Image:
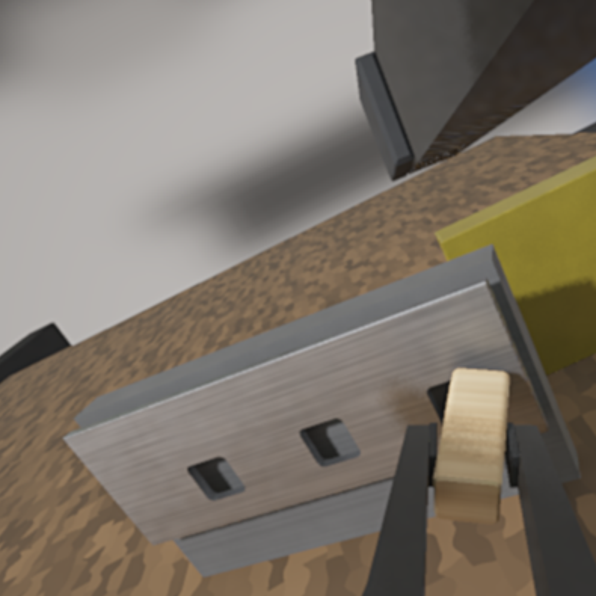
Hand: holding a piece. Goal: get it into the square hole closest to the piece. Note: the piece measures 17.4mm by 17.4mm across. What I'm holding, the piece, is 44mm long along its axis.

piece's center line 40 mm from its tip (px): (468, 489)
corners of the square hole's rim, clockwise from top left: (423, 388), (473, 372), (493, 415), (445, 430)
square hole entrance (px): (459, 402)
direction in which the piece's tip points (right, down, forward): [0.13, -0.62, 0.77]
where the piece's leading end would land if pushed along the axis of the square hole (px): (481, 382)
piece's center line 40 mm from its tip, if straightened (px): (473, 470)
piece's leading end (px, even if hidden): (480, 390)
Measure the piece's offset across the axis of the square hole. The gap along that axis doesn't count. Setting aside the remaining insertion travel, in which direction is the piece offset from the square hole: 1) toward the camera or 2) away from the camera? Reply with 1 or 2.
1
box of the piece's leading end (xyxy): [455, 368, 507, 410]
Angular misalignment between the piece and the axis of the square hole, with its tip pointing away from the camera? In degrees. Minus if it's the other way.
-10.2
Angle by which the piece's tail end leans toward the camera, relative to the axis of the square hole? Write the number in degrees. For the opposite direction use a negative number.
-10.2
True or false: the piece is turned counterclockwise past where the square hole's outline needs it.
False
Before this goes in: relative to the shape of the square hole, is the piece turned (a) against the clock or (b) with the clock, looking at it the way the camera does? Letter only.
b
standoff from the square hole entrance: 4.9 mm
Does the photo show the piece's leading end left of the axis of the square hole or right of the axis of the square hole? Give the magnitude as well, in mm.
right, 6.4 mm
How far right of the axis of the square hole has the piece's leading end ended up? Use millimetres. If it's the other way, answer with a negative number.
+6.4
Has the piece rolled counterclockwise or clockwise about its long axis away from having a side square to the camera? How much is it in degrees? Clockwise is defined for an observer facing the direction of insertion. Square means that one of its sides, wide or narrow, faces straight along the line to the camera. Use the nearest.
counterclockwise, 3.7°
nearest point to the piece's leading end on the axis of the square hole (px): (457, 410)
